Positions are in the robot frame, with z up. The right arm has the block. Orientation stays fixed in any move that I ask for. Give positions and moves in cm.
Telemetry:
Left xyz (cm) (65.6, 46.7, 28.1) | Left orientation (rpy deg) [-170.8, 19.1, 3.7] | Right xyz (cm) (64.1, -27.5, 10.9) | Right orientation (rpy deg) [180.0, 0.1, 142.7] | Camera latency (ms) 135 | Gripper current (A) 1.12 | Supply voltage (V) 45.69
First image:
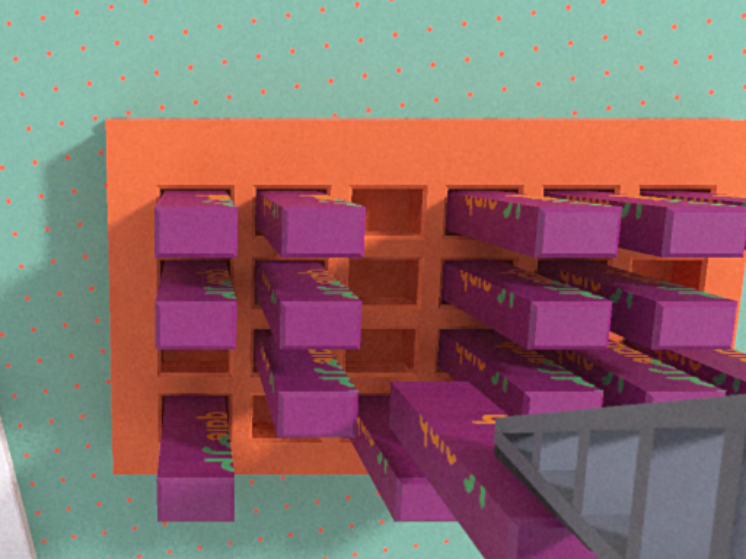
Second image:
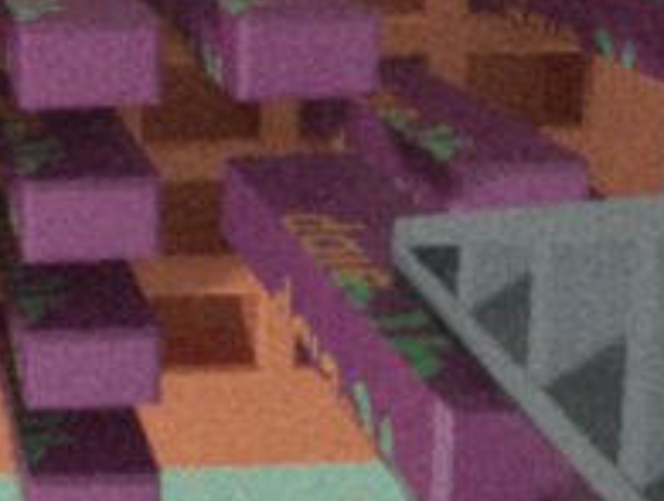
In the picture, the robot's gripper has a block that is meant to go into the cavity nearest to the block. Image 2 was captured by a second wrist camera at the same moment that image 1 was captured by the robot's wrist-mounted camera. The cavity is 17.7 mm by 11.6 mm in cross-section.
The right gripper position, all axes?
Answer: (64.1, -27.5, 10.9)
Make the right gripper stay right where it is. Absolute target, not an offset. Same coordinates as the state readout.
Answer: (64.1, -27.5, 10.9)
